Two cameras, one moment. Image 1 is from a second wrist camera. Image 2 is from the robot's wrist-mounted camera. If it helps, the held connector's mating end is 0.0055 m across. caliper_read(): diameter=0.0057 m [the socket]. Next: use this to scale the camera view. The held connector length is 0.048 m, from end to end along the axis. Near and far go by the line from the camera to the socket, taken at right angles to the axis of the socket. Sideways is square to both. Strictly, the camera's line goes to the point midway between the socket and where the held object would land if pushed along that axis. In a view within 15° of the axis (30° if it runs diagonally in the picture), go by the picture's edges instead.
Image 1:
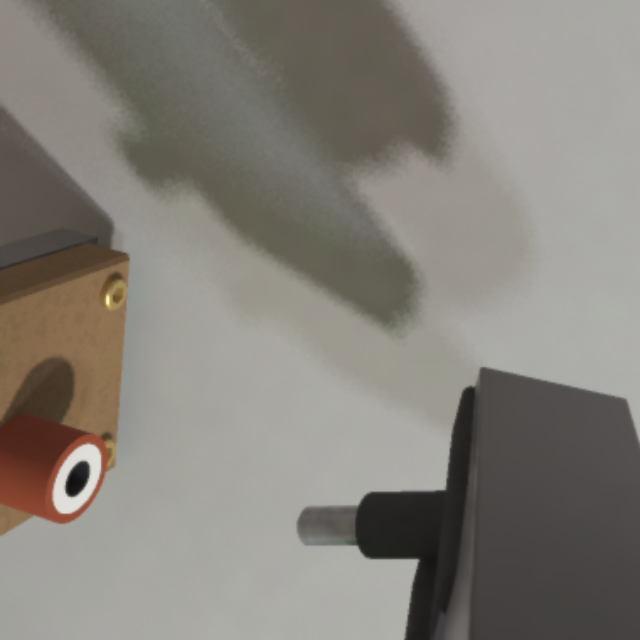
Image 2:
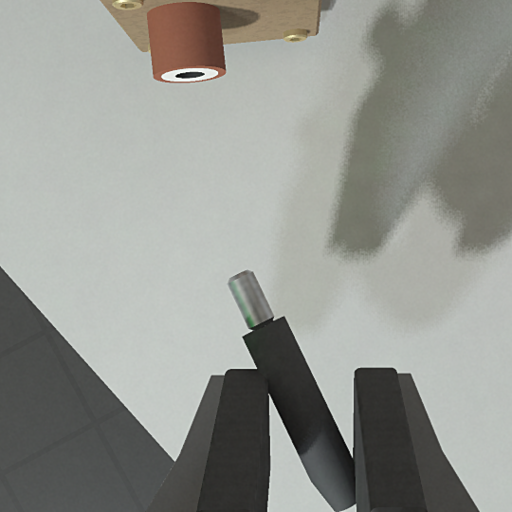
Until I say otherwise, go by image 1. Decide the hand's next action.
Swing the held connector's back end 15° toward the bottom of the picture and 13° to the far side, pivoting on its tip. Move the held connector 3.5 mm toward the bottom of the picture and 4.4 mm to the far side. Then guide it straight in.
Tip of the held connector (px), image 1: (303, 526)
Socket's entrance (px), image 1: (77, 478)
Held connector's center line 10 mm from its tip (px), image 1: (365, 525)
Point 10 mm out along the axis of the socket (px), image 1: (133, 497)
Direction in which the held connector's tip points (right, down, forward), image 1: [-0.93, 0.10, 0.35]
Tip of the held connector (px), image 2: (238, 274)
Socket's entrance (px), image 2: (190, 74)
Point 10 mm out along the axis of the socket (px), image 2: (195, 126)
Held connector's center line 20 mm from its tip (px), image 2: (283, 369)
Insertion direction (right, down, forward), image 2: [-0.11, -0.99, 0.02]
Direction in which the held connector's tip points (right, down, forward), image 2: [-0.44, -0.90, 0.04]
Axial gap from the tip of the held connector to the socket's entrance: 39.1 mm
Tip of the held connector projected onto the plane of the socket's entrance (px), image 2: (216, 70)
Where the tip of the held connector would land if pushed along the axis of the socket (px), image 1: (71, 451)
